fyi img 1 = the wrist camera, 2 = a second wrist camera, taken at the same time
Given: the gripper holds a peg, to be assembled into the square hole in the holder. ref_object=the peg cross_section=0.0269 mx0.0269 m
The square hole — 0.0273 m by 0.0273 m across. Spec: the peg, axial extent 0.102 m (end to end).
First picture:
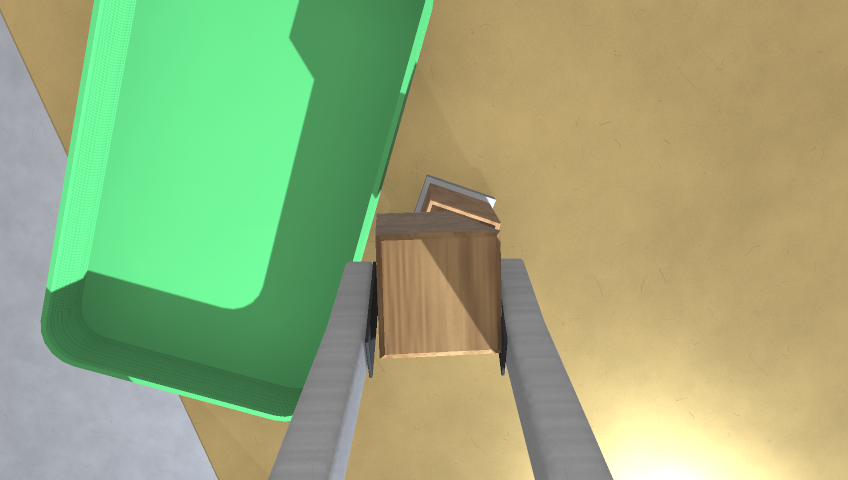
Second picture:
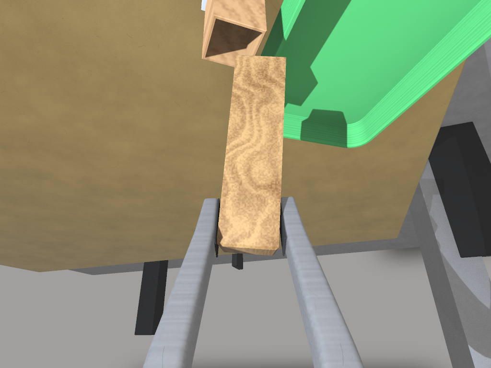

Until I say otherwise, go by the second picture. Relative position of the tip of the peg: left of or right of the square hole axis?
right
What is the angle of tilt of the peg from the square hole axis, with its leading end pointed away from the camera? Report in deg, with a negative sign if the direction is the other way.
-7.8
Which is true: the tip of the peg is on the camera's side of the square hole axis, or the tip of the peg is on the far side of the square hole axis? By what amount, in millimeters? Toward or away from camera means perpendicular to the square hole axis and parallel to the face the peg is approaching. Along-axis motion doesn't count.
far side, 3.9 mm
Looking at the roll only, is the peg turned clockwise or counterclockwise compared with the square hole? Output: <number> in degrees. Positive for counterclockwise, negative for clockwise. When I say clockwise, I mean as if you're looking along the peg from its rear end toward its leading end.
+20.2
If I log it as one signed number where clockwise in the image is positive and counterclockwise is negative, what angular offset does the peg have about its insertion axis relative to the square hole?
-20.2°
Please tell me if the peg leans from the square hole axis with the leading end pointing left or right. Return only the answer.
right
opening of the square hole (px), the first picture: [453, 245]
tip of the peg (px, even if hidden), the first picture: [413, 247]
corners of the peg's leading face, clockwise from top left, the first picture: [379, 216], [444, 214], [445, 277], [382, 280]
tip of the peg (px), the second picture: [260, 71]
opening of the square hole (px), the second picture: [232, 45]
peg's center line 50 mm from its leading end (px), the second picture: [254, 150]
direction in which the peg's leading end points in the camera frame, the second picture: [0.07, -0.95, 0.32]
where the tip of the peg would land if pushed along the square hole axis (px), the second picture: [259, 50]
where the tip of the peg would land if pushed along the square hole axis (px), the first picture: [414, 237]
